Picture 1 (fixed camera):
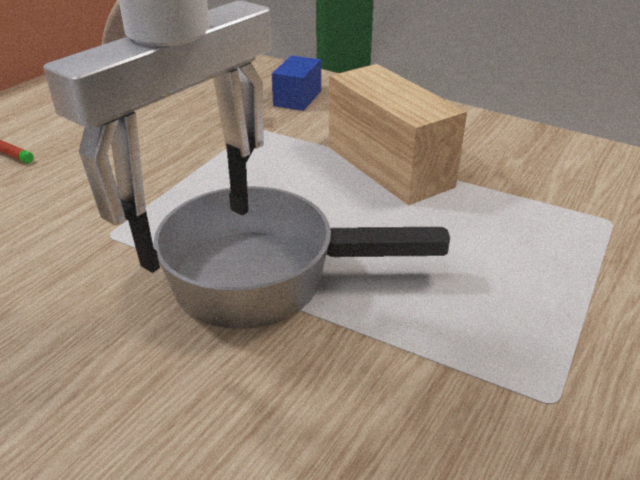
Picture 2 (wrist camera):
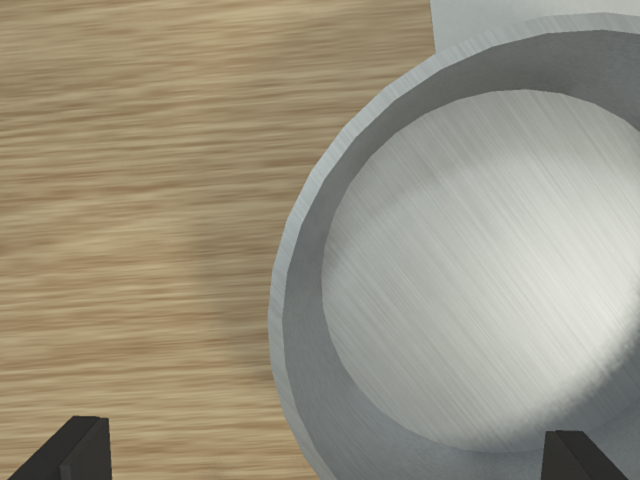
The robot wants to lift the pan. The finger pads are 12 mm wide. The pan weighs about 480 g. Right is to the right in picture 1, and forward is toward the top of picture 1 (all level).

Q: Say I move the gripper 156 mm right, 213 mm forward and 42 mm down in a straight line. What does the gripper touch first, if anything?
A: The block
